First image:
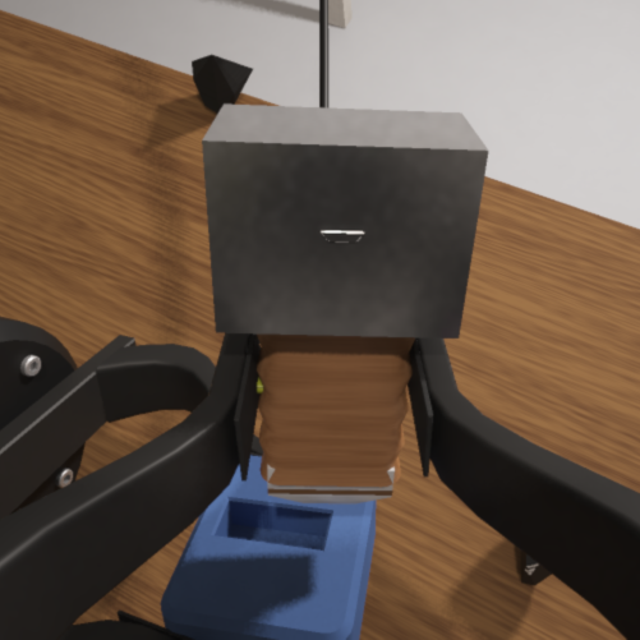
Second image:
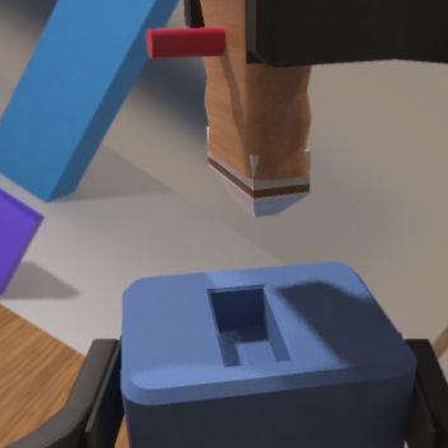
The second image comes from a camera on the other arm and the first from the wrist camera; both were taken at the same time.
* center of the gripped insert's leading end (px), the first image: [329, 495]
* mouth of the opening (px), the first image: [273, 522]
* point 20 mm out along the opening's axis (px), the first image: [265, 443]
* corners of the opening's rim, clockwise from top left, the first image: [228, 498], [330, 511], [322, 548], [213, 533]
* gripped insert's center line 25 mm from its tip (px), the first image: [334, 381]
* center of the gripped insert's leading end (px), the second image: [255, 207]
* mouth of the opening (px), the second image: [247, 321]
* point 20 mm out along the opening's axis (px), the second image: [245, 189]
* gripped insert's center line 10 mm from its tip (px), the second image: [254, 140]
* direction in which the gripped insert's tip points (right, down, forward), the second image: [0.01, 0.89, 0.45]
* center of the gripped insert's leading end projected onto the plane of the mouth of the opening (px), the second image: [256, 282]
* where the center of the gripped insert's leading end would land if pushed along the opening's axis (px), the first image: [330, 545]
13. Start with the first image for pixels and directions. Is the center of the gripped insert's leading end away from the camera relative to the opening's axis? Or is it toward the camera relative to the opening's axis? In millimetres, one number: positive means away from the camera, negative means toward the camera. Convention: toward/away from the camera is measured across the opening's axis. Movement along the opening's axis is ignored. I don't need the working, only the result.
-7
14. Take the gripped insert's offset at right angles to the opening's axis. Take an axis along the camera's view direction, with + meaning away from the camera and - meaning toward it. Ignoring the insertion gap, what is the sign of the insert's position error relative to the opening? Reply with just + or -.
-
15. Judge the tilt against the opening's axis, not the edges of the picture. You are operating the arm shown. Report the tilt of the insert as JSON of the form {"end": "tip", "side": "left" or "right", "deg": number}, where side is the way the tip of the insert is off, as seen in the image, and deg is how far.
{"end": "tip", "side": "left", "deg": 3}
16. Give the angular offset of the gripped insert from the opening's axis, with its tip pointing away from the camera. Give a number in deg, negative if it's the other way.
1
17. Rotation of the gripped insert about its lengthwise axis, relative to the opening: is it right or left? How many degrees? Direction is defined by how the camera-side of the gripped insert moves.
right, 11°
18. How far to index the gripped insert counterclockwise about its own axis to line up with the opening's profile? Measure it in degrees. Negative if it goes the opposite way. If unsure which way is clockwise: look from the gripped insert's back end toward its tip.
-11
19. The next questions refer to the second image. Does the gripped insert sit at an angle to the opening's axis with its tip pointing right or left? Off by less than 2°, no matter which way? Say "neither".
neither
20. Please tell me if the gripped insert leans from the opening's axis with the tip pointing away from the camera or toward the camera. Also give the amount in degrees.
toward, 3°
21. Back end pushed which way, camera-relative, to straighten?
Toward the camera.
